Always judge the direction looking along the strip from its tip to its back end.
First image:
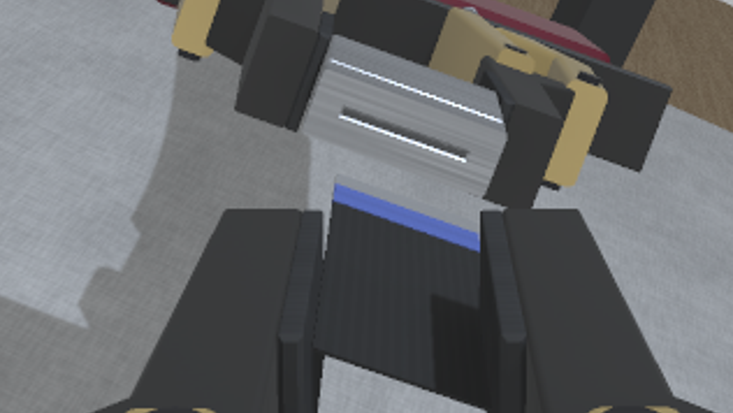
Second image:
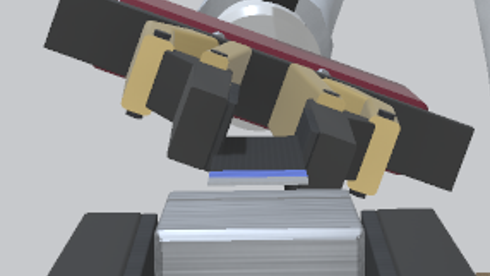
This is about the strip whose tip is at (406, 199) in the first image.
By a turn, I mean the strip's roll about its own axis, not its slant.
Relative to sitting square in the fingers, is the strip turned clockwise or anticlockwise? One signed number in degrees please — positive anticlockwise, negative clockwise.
20
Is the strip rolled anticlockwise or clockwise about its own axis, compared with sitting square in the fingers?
anticlockwise
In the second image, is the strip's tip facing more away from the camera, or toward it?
toward
